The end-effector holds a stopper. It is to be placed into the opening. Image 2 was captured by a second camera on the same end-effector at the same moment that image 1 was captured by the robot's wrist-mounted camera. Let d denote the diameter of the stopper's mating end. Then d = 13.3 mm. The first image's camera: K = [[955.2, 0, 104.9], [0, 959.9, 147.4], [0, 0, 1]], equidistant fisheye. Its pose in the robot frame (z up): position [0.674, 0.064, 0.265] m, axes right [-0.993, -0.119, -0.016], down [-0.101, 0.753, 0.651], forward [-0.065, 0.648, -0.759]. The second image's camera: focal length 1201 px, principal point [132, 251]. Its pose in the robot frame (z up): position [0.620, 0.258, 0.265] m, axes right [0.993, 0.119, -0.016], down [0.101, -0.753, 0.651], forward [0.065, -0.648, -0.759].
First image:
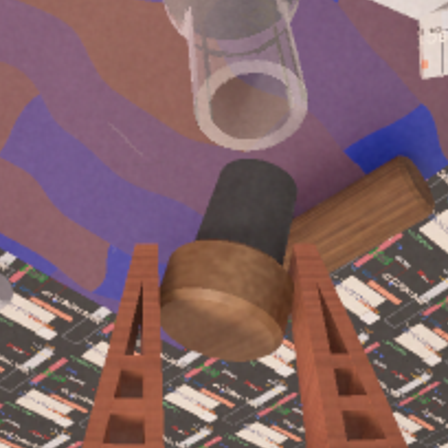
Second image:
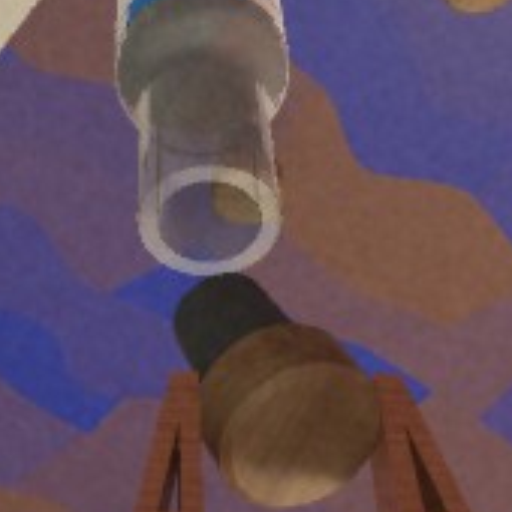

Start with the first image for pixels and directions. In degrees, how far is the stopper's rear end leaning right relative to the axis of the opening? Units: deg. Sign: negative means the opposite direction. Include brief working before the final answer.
Tip at [258, 184]
20 mm back along its center line: [226, 295]
If it were straight, that would be at [272, 284]
The difference has a component of 47.9 px left
At about 7.19 px/mm, that's 47.9 / 7.19 = 6.7 mm
Its rear end leans asin(6.7 / 20) = 20° that way, so its tip points right
So: -20
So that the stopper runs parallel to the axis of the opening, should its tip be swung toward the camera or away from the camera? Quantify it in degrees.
away, 8 degrees
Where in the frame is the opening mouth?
[251, 107]
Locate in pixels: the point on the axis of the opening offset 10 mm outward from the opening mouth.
[257, 146]
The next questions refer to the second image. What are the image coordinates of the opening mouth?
[209, 222]
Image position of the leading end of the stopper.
[220, 316]
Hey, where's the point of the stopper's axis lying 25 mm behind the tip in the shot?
[303, 437]
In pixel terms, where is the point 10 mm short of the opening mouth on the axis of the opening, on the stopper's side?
[211, 272]
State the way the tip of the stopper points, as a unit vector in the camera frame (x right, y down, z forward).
[-0.28, -0.46, 0.84]
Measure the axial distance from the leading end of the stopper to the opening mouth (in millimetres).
18.5 mm
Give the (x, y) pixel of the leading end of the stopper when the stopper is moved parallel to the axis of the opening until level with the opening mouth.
[215, 220]
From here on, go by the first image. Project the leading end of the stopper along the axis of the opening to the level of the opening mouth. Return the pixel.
[246, 108]
